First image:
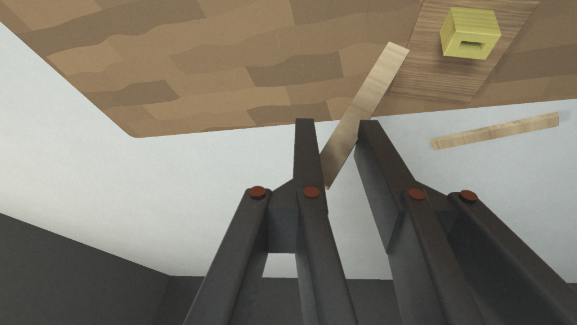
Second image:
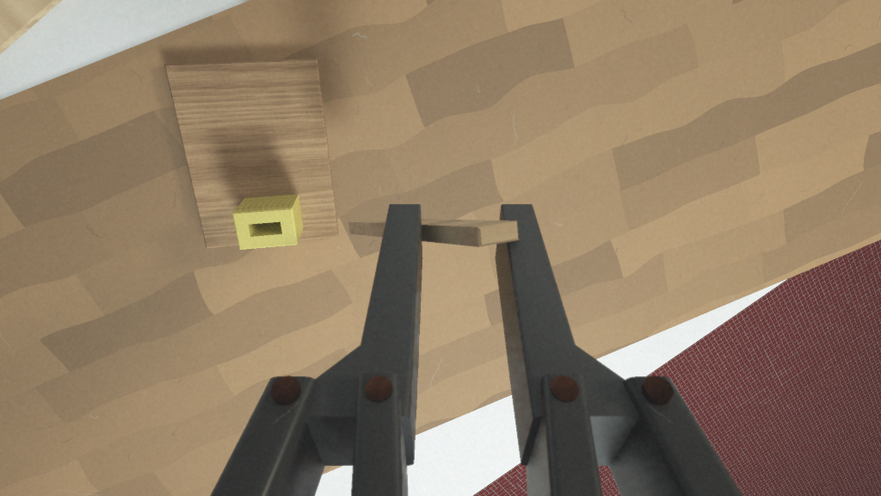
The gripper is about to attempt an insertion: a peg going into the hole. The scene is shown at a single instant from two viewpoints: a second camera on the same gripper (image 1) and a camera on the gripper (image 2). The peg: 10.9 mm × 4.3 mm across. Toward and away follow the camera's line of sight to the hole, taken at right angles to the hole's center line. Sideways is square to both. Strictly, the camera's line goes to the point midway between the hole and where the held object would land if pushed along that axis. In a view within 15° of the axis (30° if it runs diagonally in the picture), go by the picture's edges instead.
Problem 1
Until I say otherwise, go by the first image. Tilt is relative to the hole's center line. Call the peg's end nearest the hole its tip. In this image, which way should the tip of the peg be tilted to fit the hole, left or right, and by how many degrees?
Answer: Left, 26 degrees
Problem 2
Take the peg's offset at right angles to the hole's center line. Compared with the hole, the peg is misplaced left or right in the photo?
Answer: Left
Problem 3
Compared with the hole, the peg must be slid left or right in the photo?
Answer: Right
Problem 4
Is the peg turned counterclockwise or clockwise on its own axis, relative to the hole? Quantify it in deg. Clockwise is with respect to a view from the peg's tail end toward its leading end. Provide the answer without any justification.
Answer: 2° clockwise
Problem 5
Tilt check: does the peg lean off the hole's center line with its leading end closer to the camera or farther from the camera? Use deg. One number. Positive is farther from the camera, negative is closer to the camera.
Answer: -2
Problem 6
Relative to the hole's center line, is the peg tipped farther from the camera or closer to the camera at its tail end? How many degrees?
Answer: 2° farther
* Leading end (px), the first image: [398, 47]
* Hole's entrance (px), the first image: [471, 46]
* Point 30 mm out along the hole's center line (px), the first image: [481, 88]
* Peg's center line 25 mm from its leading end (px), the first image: [375, 86]
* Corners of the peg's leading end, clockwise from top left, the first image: [390, 41], [409, 49], [406, 54], [388, 46]
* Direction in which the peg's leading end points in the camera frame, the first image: [0.52, -0.81, 0.25]
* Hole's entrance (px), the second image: [265, 229]
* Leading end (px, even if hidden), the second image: [362, 225]
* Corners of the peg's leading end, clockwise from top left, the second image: [349, 222], [374, 219], [375, 228], [350, 232]
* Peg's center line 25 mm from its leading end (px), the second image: [391, 227]
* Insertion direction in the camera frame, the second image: [-0.16, -0.35, 0.92]
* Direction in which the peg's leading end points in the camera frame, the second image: [-0.51, -0.06, 0.86]
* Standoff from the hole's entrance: 7 mm
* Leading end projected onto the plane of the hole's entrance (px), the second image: [362, 220]
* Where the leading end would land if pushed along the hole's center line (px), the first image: [398, 39]
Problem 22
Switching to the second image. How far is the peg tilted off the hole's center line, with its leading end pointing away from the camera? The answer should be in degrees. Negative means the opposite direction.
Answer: 22
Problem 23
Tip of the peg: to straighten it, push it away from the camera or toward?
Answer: Toward
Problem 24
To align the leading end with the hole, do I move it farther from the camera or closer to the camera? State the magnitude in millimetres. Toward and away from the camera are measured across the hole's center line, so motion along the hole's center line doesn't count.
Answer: 13 mm farther
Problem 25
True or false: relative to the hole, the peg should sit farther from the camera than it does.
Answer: True
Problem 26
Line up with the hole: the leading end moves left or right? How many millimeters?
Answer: 33 mm left
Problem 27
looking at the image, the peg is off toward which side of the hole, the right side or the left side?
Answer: the right side
